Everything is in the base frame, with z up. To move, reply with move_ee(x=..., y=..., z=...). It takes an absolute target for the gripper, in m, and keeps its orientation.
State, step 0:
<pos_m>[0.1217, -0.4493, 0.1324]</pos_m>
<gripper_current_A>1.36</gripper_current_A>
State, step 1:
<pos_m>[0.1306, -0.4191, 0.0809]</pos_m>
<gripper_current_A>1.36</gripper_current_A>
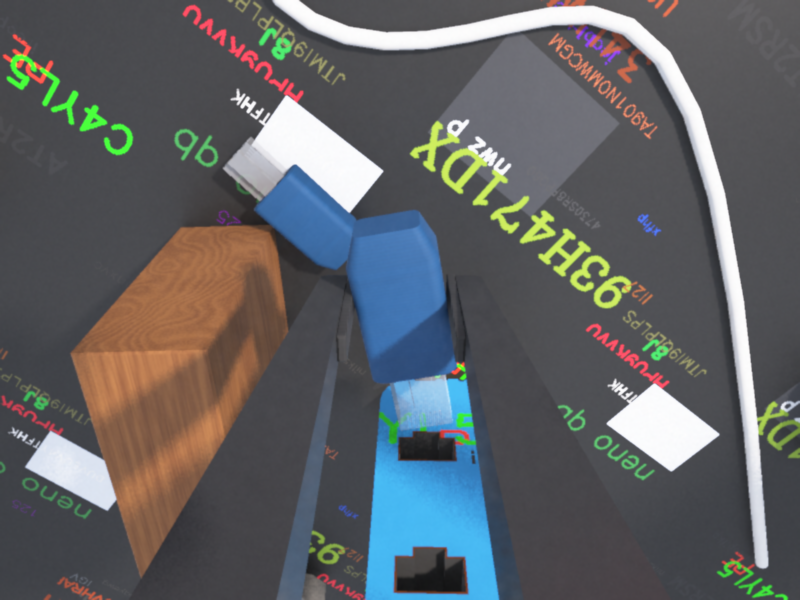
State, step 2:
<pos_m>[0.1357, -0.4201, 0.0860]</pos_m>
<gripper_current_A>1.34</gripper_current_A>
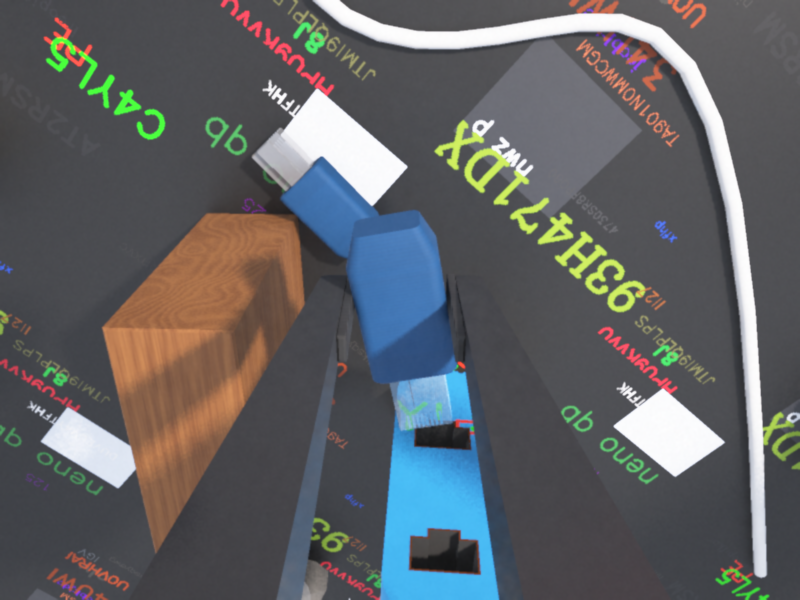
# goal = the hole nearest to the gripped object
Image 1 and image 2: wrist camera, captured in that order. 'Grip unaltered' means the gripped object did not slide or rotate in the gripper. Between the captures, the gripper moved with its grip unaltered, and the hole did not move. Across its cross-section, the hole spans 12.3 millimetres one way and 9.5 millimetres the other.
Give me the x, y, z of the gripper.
[0.1357, -0.4201, 0.0860]
